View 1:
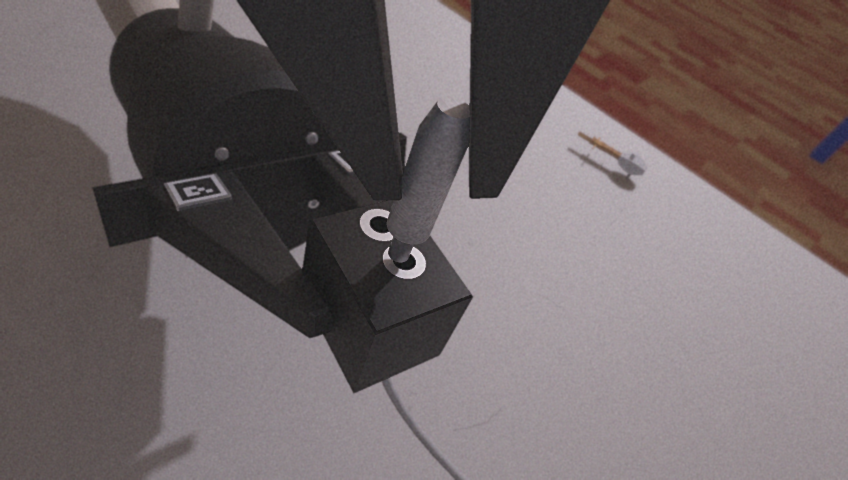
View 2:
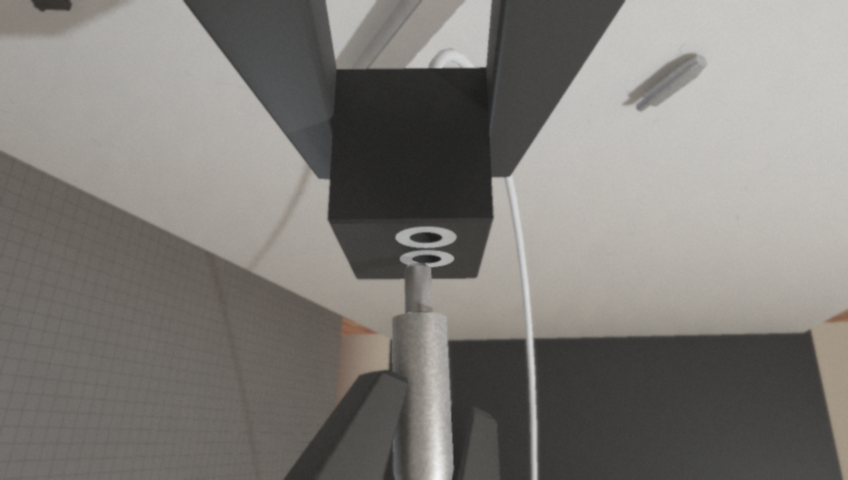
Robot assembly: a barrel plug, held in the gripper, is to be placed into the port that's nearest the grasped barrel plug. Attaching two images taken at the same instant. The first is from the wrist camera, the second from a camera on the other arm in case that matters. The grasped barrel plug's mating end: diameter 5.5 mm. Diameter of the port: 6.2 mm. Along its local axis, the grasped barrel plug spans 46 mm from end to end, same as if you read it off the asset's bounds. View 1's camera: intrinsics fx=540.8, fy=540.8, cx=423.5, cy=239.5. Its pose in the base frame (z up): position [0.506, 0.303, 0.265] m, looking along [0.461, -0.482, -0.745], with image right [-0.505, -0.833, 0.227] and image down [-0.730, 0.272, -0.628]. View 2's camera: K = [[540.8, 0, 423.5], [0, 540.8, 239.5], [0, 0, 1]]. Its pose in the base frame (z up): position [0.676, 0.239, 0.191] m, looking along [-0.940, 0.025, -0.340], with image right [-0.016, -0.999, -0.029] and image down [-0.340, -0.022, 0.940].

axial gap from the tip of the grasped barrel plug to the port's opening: 2 mm
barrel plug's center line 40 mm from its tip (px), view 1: (445, 131)
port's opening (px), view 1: (404, 260)
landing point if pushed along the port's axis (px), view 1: (396, 260)
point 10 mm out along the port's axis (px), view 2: (427, 306)
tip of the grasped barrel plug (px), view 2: (417, 265)
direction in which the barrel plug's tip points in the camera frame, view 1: [-0.27, 0.65, 0.71]
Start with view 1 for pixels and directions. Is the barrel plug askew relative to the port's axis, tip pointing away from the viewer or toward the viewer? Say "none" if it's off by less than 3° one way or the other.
none
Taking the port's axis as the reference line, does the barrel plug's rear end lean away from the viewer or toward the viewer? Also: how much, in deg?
away, 1°
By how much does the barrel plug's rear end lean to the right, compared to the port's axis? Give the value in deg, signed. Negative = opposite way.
1
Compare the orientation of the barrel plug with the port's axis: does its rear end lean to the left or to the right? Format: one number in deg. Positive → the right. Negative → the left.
1
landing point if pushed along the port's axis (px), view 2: (417, 257)
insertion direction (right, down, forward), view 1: [-0.25, 0.64, 0.73]
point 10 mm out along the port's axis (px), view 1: (413, 235)
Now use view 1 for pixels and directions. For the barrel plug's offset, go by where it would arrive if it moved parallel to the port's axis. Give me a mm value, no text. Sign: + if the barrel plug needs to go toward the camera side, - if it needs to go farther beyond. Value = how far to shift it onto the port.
-1
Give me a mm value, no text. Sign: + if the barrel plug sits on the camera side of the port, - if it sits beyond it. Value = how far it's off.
1
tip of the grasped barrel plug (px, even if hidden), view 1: (397, 255)
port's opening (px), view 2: (426, 258)
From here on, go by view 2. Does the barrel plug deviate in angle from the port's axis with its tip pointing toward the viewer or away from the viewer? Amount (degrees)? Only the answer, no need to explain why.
0°
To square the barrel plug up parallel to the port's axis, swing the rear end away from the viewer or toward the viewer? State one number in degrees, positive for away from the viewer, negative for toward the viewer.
0
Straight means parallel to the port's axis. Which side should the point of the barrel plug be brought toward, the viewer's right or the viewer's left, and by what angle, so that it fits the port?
The viewer's right, 2°
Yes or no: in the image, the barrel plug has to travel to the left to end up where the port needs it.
No
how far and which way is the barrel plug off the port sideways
2 mm left
